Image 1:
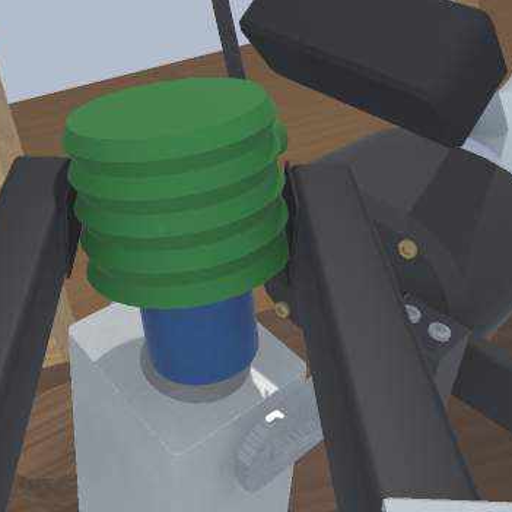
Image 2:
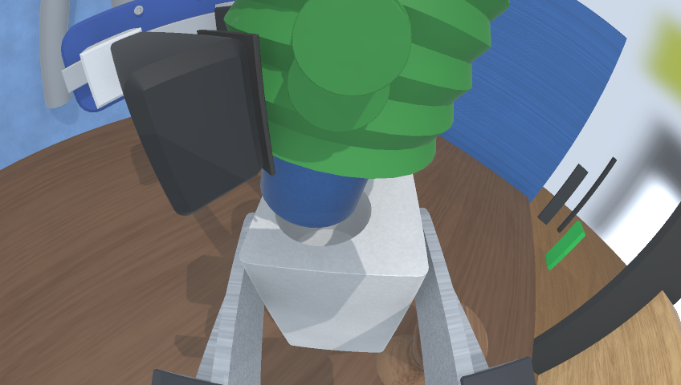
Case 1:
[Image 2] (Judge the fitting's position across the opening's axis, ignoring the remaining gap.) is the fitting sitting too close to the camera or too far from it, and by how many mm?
too far from the camera, 1.1 mm
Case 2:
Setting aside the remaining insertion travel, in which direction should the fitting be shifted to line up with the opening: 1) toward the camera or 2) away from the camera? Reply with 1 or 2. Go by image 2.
1
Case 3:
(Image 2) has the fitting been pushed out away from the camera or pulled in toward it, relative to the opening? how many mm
pushed out away from the camera, 1.1 mm
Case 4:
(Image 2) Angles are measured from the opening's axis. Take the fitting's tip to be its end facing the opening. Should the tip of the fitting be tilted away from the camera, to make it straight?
No
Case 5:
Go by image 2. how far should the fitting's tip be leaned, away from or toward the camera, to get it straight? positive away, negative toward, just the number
-2.8°
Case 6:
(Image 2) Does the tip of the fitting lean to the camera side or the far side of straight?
It leans to the far side, by 2.8°.
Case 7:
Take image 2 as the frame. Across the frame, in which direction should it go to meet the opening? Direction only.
right
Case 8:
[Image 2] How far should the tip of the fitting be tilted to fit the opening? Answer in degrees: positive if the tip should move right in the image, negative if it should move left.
+14.9°
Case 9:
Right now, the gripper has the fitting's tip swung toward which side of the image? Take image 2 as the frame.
Left
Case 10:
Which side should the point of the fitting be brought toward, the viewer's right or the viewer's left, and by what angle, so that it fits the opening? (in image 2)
The viewer's right, 14.9°
